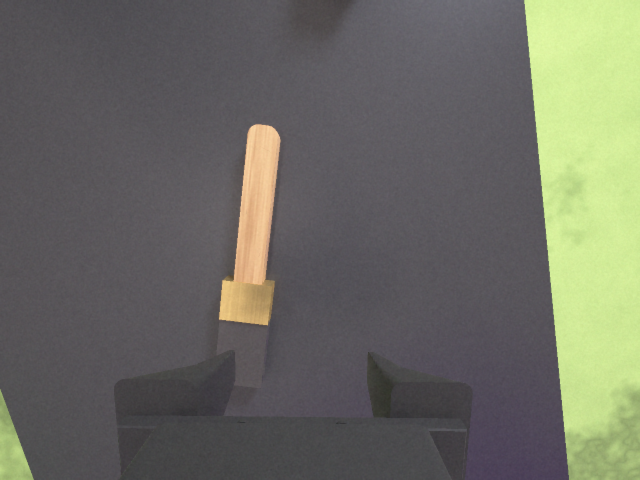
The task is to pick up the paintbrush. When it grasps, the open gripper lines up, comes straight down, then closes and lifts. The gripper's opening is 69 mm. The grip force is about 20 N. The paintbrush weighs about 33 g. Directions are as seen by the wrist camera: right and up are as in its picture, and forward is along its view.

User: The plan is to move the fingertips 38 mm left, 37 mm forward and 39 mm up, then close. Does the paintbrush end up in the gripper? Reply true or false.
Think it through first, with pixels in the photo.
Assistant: Open fingertips: (193, 280) and (300, 281)
Their height above the table: 9 mm
Way in: clear.
The fingers overlap it by 4 mm from their tips.
Width at the pads: 31 mm
Once gripped, the pads press on it head-on.
Weight: about 33 g
Center of mass: (250, 275), 4 mm horizontally from the middle of where it's gripped
The pads can hold that.
Answer: true

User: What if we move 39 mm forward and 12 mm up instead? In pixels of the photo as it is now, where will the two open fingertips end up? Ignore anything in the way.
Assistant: (251, 321) and (358, 322)

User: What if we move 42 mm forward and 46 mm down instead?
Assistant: (252, 409) and (357, 410)
